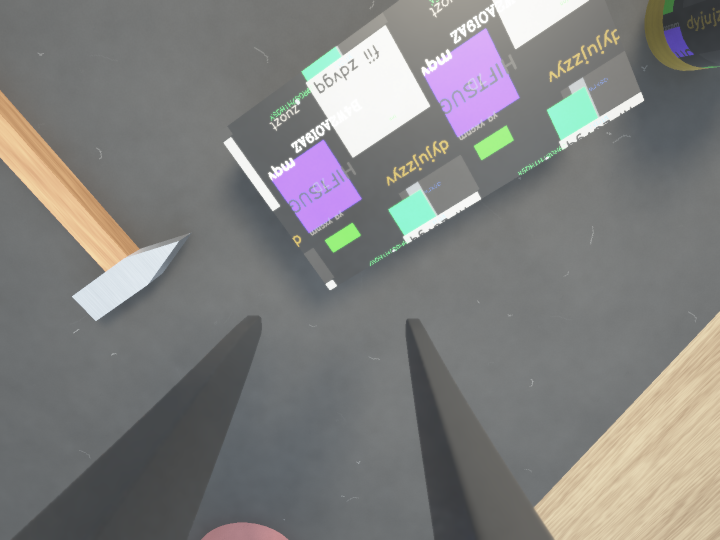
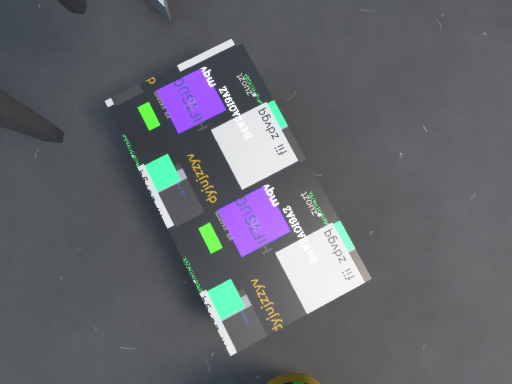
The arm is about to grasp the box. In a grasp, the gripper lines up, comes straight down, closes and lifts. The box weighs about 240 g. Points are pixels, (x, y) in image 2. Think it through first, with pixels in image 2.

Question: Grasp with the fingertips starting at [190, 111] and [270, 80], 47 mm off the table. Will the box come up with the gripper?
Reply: Way in: a finger hits the box at [182, 98].
Answer: No
